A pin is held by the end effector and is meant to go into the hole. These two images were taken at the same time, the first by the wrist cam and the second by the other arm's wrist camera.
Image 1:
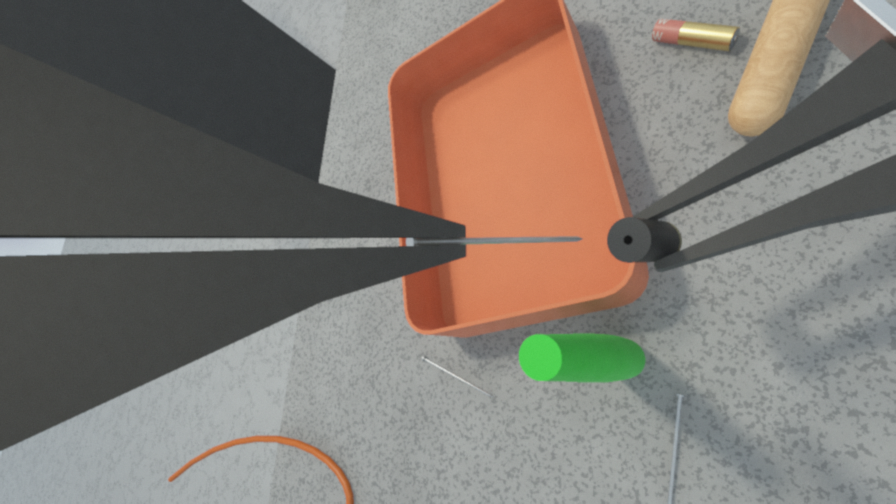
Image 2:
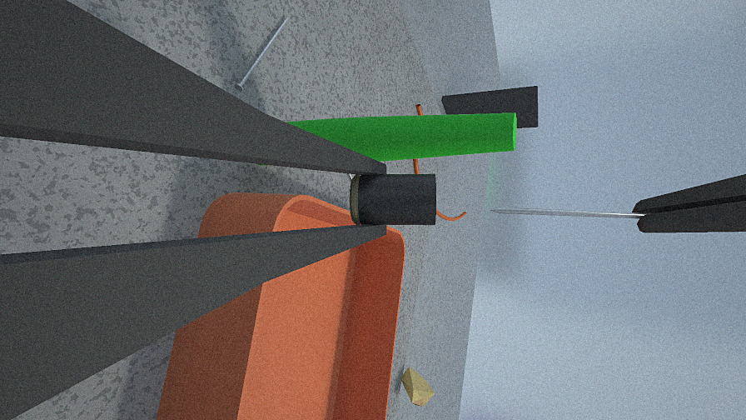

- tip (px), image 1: (582, 238)
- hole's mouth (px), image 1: (628, 239)
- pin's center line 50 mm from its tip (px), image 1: (466, 241)
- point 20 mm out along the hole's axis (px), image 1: (598, 238)
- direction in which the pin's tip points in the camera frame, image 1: [0.85, -0.02, 0.52]
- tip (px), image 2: (490, 209)
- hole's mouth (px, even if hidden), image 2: (434, 199)
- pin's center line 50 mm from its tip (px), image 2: (633, 215)
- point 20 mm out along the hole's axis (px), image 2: (496, 199)
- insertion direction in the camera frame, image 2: [-0.99, 0.00, 0.11]
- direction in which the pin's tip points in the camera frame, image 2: [-1.00, -0.04, -0.02]
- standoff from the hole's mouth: 1.92 cm
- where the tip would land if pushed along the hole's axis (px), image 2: (433, 209)
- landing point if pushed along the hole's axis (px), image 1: (611, 240)

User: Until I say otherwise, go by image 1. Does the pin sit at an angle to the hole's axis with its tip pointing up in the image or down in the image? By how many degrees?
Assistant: up, 2°

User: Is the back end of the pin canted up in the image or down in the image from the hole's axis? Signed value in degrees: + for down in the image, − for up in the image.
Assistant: 2

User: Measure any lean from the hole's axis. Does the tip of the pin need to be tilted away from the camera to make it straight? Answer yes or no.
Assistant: yes

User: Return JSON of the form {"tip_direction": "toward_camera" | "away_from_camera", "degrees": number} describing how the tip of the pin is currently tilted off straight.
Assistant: {"tip_direction": "toward_camera", "degrees": 8}

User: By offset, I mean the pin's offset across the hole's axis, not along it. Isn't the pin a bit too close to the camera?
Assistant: No

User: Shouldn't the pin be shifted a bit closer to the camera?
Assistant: Yes

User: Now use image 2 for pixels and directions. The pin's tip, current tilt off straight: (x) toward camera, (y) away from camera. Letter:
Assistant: x

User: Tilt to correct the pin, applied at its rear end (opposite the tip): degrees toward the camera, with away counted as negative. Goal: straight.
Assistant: 8°
